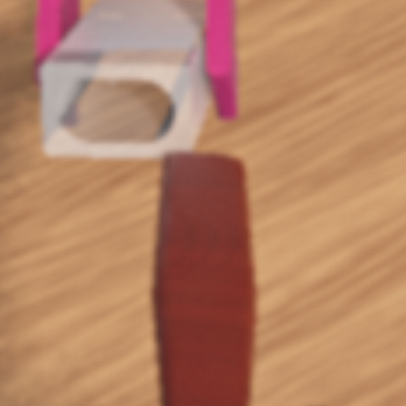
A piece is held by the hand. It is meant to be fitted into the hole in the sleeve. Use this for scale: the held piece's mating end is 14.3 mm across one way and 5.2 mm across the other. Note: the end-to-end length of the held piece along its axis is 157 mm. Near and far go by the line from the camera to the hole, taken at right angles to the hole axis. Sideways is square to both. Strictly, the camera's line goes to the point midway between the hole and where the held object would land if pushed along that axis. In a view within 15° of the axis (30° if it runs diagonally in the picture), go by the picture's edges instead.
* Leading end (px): [203, 160]
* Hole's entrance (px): [115, 111]
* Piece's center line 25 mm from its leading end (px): [203, 211]
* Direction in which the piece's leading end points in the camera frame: [-0.02, -0.25, 0.97]
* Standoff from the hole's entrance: 1 mm
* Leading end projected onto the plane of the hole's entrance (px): [203, 159]

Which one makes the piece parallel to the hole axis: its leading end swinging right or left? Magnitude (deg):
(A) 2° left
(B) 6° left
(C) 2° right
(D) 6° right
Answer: D

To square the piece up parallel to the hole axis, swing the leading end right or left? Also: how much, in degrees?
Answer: 6° right

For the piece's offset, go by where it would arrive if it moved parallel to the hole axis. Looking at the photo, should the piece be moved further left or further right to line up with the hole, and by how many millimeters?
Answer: Further left, 17 mm

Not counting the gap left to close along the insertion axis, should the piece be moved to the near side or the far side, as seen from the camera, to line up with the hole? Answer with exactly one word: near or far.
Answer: near

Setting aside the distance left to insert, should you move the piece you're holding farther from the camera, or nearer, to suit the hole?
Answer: Nearer

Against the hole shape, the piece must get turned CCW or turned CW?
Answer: CCW

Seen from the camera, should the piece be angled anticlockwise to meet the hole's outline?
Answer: Yes

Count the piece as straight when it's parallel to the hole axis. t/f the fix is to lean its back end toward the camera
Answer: false

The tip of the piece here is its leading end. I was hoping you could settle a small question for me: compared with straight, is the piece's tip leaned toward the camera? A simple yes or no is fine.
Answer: No
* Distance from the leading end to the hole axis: 17 mm
